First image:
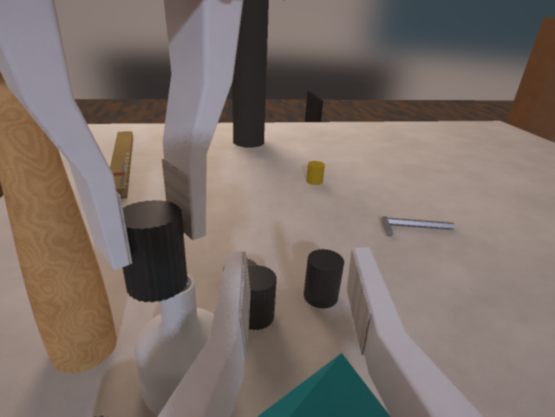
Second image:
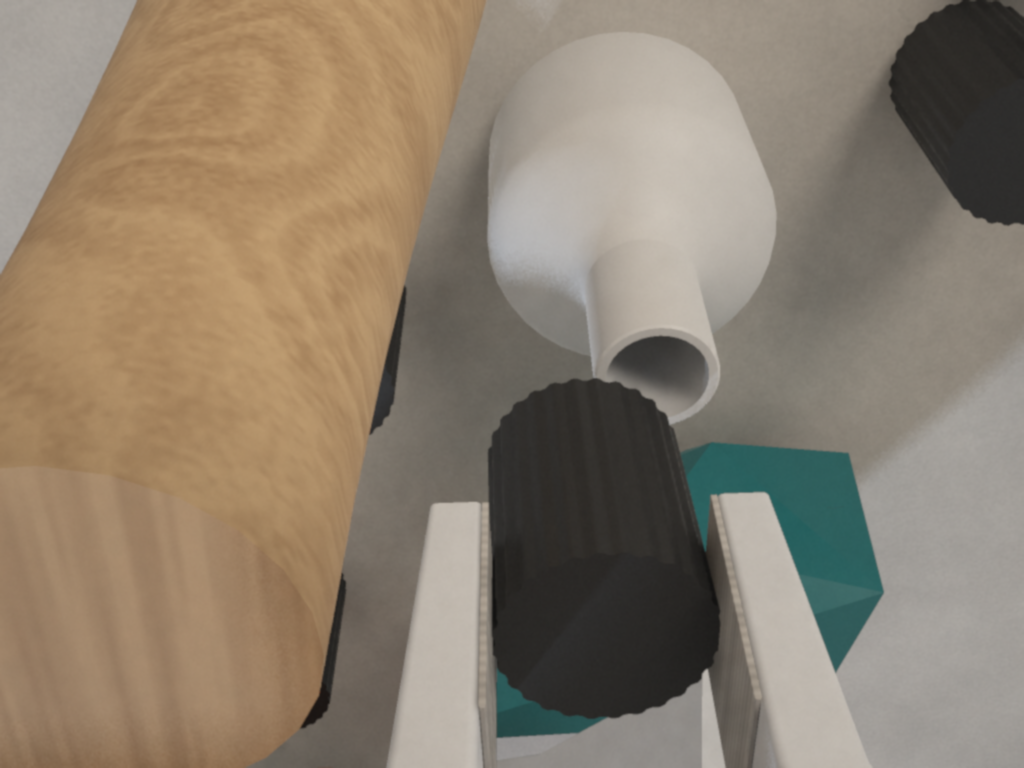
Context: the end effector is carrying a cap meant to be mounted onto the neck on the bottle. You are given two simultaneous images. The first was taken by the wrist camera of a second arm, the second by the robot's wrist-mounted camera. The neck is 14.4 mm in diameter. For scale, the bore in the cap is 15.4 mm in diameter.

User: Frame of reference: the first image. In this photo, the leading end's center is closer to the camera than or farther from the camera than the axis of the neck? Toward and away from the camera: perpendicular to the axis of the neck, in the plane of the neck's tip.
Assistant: closer
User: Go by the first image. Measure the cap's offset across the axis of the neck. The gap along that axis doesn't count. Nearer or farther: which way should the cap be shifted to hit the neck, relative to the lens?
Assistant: Farther
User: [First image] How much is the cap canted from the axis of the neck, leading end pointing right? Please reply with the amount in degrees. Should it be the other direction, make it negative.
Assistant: 0
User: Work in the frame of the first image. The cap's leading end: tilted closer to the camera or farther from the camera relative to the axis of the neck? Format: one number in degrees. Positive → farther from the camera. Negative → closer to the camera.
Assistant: -4
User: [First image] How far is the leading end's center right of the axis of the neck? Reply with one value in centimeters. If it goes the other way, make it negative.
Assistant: -0.65
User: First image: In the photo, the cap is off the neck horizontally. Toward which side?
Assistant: The left side
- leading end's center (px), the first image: (157, 283)
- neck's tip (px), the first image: (175, 283)
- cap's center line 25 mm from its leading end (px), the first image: (149, 220)
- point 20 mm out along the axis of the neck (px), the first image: (171, 240)
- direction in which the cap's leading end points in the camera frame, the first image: [-0.02, 0.90, 0.44]
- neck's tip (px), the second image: (657, 378)
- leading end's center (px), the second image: (582, 457)
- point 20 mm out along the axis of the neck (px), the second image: (678, 496)
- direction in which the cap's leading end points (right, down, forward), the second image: [-0.03, -0.55, 0.84]
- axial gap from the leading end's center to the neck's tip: 0.79 cm
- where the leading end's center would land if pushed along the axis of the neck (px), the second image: (578, 413)
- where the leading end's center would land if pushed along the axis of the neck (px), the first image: (159, 299)
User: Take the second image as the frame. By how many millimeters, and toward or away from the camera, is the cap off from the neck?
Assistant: 3.6 mm away from the camera.
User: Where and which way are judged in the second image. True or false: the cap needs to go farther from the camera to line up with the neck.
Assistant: False
